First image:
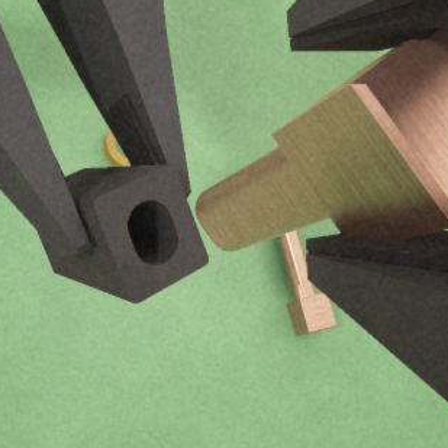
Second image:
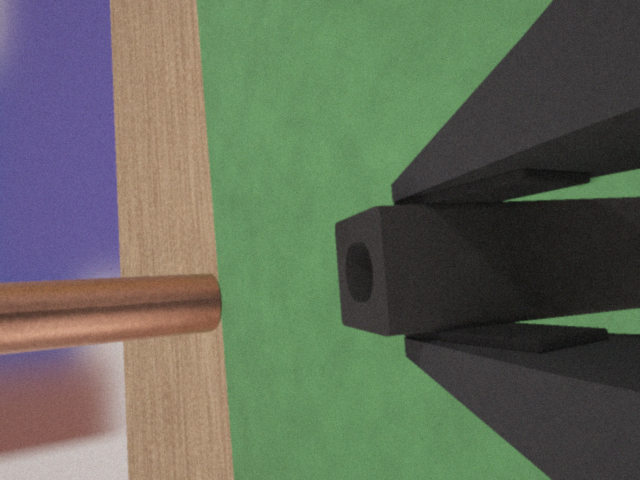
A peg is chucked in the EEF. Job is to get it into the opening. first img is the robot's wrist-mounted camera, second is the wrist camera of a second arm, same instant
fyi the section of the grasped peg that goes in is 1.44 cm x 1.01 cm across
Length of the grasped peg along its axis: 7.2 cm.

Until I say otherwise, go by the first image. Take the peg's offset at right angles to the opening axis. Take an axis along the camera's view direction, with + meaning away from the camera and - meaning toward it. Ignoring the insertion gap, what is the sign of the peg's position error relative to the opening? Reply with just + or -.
+
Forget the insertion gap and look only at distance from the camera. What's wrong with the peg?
Too far from the camera.
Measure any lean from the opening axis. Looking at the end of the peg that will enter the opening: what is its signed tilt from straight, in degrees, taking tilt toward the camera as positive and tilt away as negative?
-9°
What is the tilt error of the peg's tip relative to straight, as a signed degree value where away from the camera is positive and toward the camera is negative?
+9°
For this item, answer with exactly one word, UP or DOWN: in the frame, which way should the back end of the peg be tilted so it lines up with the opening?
DOWN
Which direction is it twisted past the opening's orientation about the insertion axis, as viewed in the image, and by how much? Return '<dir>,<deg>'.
counterclockwise,9
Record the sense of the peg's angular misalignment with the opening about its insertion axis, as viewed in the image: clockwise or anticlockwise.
anticlockwise
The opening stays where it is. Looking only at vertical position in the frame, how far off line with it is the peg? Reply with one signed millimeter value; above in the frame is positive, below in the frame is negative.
+5 mm
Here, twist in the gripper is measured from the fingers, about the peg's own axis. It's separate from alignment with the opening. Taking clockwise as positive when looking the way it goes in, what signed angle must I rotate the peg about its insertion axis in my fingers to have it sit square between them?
28°
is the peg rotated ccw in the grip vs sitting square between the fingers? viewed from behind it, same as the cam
yes
